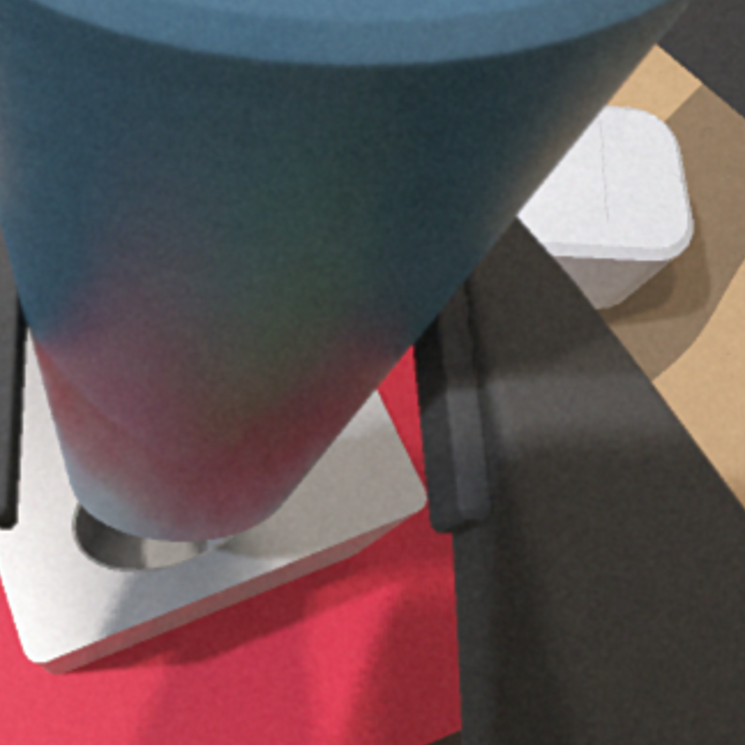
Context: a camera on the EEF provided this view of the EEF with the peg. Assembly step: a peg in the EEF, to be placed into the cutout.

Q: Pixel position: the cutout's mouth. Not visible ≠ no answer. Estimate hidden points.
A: [168, 502]
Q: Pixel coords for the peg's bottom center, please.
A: [180, 475]
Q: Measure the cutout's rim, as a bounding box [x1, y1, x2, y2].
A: [75, 440, 259, 568]
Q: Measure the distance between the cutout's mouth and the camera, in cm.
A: 17.5 cm
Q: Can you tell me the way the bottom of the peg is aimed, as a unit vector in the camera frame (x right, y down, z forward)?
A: [-0.01, 0.41, 0.91]
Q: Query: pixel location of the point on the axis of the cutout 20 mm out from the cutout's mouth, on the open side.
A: [174, 476]
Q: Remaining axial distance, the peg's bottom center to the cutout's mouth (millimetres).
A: Can't tell exactly from nearly end-on: about 21 to 39 mm. A side view would help.
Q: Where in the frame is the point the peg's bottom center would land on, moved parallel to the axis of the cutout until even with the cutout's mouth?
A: [171, 510]
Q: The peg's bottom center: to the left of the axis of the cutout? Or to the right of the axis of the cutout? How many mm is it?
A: Right, 0.4 mm
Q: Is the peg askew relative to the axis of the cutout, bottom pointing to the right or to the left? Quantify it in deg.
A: Right, 1 degree
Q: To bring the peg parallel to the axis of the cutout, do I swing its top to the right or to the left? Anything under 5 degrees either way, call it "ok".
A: ok
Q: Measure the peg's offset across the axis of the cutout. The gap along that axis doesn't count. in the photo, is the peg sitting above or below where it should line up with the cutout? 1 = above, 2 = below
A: 2
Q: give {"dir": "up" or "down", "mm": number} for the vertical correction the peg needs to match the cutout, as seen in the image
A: {"dir": "up", "mm": 1.1}
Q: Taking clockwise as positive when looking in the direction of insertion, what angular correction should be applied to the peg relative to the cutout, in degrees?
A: -21°
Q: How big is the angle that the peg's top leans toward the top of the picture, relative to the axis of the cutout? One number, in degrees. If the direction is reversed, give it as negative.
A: -1
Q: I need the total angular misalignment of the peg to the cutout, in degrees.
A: 1 degree
